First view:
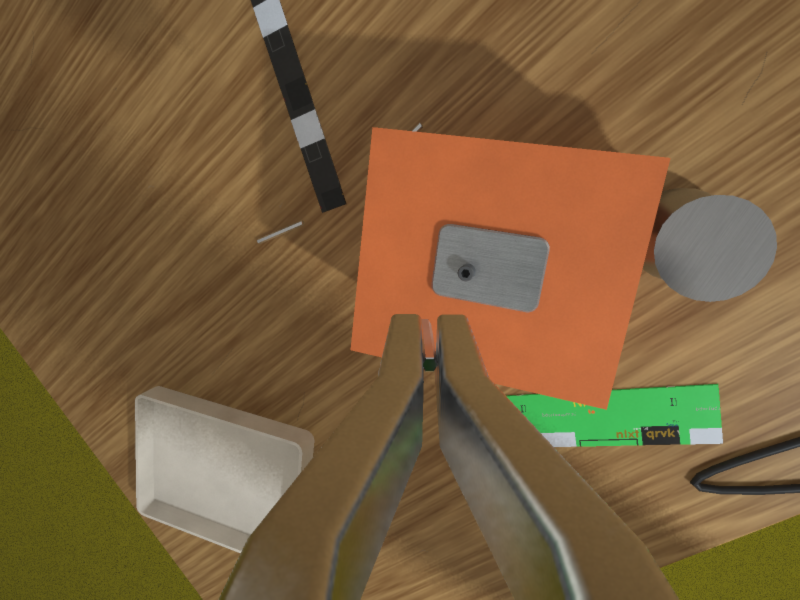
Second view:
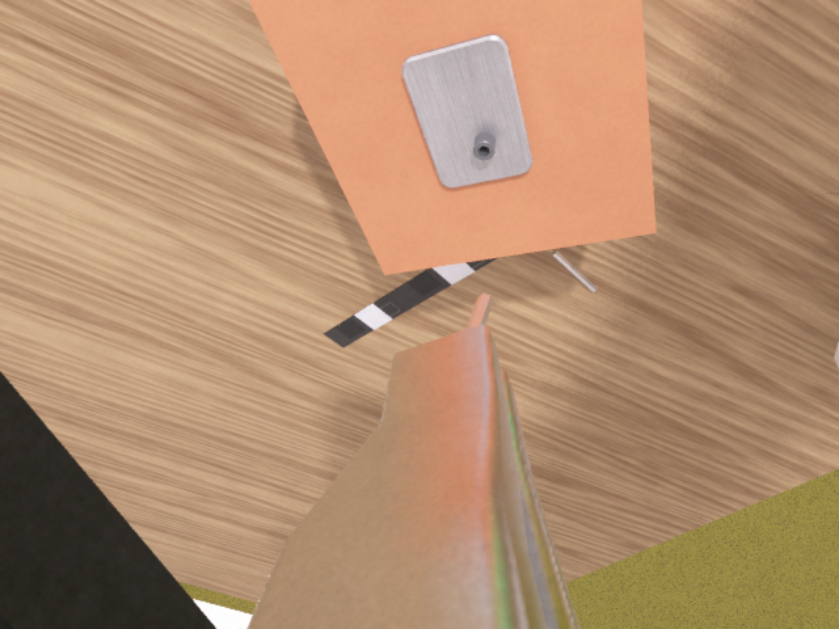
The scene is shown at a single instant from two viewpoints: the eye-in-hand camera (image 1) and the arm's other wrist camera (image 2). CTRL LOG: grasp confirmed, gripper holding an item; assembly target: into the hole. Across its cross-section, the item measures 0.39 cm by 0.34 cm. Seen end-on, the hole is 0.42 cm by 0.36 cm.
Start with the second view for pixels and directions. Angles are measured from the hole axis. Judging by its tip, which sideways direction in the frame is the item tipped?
Right

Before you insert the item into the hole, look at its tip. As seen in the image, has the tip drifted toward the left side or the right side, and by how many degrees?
The right side, 8.6 degrees

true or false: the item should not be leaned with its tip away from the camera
true

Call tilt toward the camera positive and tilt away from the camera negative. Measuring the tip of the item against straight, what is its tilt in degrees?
-13.9°

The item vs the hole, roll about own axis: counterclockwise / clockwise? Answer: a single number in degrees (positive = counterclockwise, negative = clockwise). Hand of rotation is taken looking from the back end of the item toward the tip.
7.2
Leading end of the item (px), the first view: [424, 324]
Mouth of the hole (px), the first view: [465, 273]
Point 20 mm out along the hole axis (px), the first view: [456, 281]
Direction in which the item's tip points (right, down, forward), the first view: [0.02, -0.19, 0.98]
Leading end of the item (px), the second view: [485, 299]
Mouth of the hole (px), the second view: [483, 151]
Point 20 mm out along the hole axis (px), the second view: [479, 187]
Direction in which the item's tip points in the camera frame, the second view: [0.28, -0.53, 0.80]
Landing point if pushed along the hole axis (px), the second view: [497, 148]
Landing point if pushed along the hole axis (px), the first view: [463, 283]

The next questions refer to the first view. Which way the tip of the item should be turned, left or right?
It should be turned to the right.

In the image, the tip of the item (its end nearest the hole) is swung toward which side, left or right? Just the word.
left
